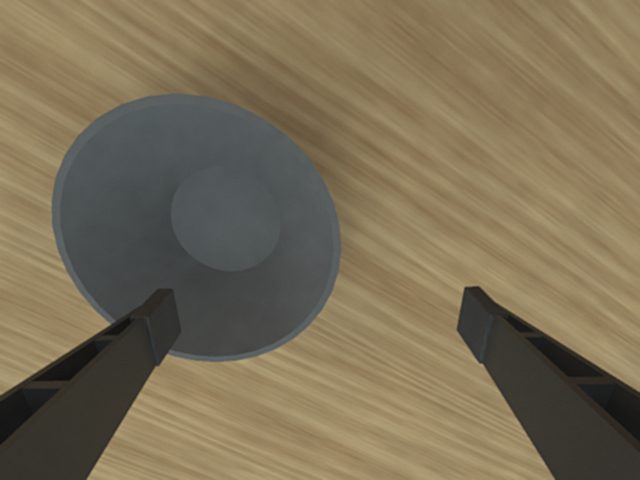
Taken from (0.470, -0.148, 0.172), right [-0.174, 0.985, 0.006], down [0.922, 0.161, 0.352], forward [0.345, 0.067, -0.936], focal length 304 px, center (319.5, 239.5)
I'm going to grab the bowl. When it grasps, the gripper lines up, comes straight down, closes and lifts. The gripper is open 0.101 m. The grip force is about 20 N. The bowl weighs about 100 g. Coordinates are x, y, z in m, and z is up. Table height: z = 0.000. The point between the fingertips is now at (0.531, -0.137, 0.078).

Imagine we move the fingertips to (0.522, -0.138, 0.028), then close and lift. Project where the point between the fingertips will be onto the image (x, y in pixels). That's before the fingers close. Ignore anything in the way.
(319, 237)

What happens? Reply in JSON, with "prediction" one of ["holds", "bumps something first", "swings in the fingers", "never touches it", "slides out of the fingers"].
{"prediction": "swings in the fingers"}

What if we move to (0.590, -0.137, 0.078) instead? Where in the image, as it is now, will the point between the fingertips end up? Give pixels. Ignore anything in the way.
(295, 426)

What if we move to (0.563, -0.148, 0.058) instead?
(281, 341)

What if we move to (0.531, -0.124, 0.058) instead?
(348, 286)

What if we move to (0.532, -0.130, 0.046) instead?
(332, 274)

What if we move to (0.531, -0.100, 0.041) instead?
(394, 276)

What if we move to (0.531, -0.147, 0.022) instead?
(299, 247)

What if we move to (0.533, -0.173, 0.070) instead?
(223, 288)

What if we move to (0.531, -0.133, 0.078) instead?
(329, 311)
